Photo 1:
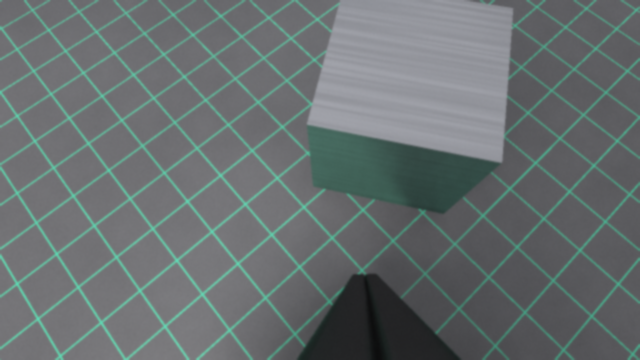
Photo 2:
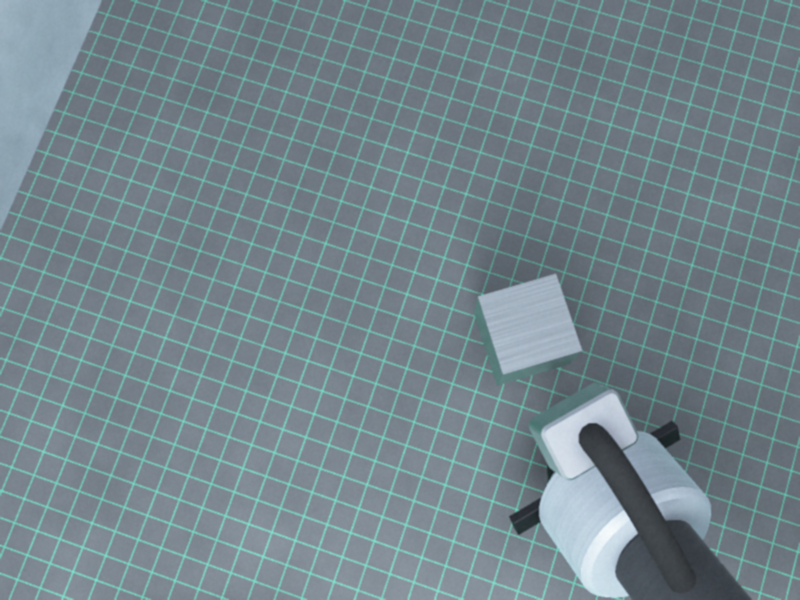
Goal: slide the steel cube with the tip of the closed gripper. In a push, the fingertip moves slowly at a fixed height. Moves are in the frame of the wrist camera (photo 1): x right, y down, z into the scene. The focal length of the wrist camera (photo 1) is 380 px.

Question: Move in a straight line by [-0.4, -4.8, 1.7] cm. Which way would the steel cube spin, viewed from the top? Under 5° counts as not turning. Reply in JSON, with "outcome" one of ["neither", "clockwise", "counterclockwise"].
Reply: {"outcome": "clockwise"}

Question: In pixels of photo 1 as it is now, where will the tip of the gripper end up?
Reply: [345, 130]
